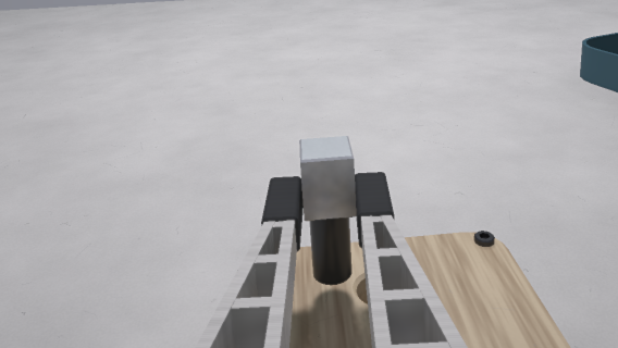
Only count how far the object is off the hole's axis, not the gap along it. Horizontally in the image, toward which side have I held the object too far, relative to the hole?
The left.
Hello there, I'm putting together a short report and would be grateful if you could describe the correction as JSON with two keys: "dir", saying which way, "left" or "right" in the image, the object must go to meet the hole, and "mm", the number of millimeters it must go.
{"dir": "right", "mm": 12.4}
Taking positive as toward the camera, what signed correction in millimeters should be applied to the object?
-2.6 mm
